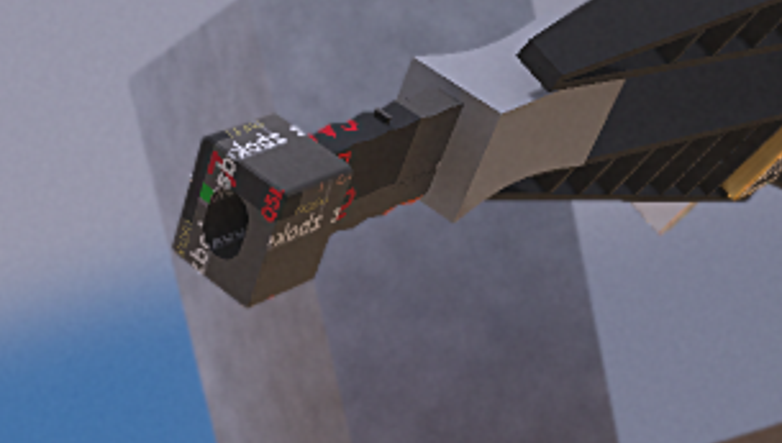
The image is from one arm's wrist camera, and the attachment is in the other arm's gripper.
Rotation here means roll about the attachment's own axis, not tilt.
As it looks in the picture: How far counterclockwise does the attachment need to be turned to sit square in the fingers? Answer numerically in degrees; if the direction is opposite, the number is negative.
-16
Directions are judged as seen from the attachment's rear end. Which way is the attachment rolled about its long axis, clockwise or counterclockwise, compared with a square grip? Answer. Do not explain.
Clockwise
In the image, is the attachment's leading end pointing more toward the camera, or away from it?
Toward
